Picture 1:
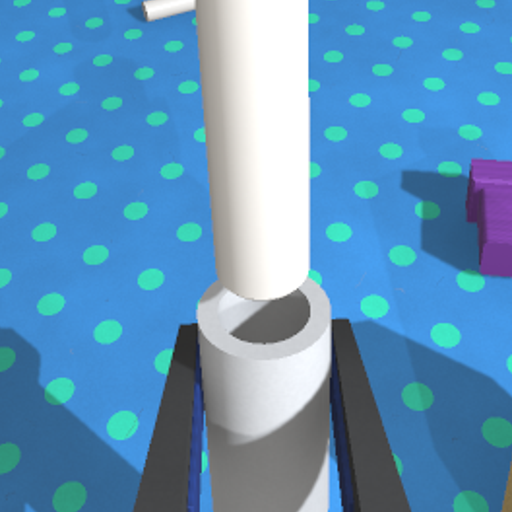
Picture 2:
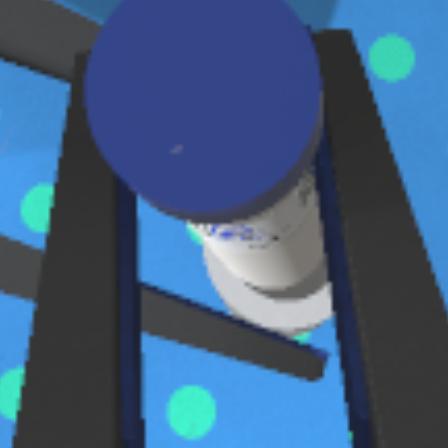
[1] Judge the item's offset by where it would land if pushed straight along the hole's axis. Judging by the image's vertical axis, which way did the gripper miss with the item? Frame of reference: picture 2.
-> Up

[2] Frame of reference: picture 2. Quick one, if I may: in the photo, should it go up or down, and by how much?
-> Down, 0.7 mm

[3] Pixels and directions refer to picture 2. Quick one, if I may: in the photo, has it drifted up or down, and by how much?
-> Up, 0.7 mm

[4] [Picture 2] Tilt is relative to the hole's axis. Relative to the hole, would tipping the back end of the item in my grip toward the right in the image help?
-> Yes

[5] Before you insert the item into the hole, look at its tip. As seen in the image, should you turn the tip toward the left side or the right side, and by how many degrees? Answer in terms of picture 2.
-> The left side, 3.1 degrees

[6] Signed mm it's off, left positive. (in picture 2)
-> 1.9 mm

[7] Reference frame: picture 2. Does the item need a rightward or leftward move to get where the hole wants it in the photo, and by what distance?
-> Rightward, 1.9 mm

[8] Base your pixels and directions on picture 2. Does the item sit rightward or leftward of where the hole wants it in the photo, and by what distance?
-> Leftward, 1.9 mm
